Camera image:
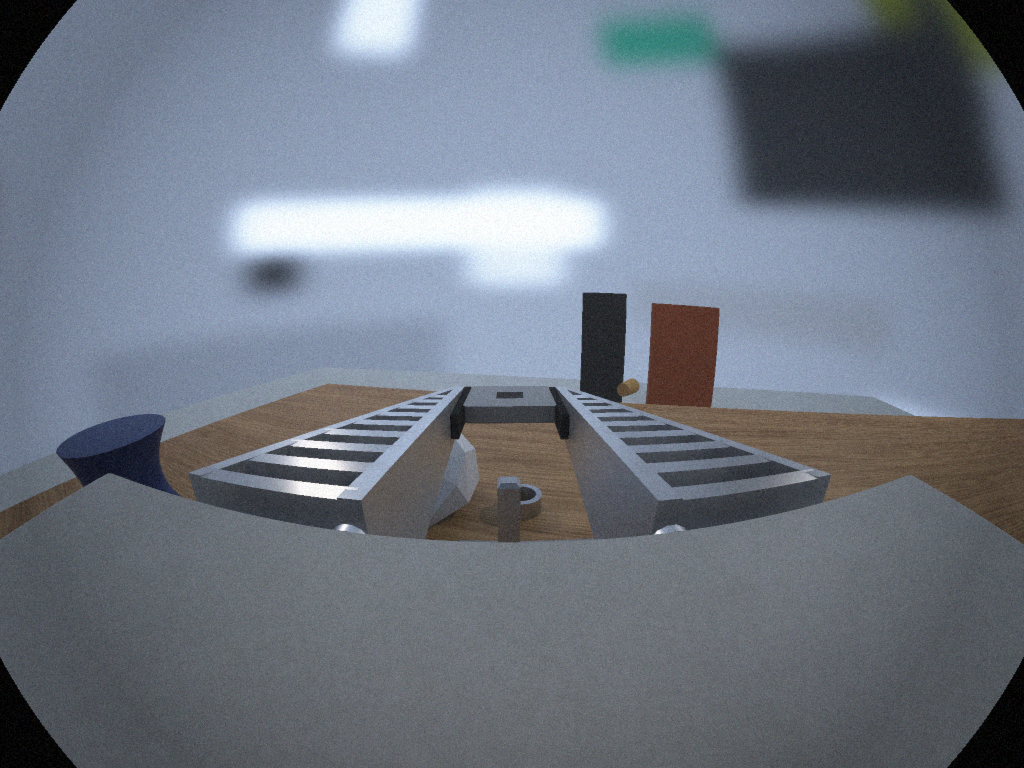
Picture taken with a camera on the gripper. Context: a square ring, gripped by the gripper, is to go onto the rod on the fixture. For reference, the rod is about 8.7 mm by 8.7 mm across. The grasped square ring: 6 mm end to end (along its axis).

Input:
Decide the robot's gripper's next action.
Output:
It's lined up and straight, so guide it straight on.
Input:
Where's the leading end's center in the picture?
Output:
(509, 410)
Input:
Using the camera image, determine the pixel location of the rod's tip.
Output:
(508, 479)
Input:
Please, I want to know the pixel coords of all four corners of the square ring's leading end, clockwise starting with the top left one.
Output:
(472, 400), (547, 399), (556, 423), (463, 423)
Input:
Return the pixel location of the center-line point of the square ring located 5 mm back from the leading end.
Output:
(509, 396)
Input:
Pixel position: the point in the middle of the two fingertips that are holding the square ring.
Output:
(509, 396)
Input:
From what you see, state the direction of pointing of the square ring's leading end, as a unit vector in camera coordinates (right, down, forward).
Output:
[0.00, 0.98, 0.21]
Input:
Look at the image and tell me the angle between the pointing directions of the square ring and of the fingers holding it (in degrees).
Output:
91°
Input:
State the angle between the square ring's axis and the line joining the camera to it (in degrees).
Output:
74°
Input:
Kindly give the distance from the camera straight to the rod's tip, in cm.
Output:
13.9 cm
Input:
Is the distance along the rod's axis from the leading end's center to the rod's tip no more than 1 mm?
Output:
No
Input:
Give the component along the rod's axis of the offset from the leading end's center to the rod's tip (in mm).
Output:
27.6 mm
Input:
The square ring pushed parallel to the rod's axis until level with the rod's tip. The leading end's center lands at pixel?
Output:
(510, 480)
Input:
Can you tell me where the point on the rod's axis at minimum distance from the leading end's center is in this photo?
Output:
(508, 410)
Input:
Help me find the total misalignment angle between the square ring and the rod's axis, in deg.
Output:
0°
